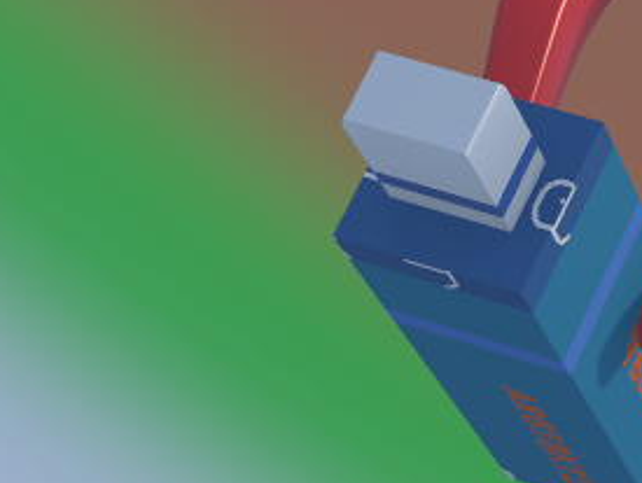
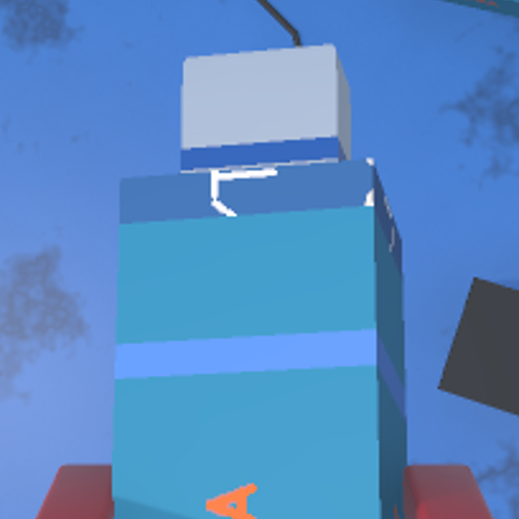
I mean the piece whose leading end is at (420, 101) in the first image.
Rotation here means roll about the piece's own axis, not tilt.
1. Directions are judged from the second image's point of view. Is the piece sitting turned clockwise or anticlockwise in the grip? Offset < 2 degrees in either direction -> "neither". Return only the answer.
anticlockwise
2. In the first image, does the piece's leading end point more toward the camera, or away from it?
toward
